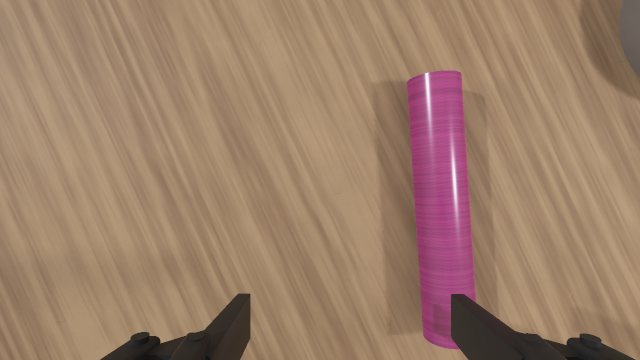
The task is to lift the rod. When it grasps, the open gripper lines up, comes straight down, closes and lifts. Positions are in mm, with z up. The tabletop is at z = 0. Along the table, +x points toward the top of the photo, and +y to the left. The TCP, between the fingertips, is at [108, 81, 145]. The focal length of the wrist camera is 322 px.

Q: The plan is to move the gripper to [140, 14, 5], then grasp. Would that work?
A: Yes
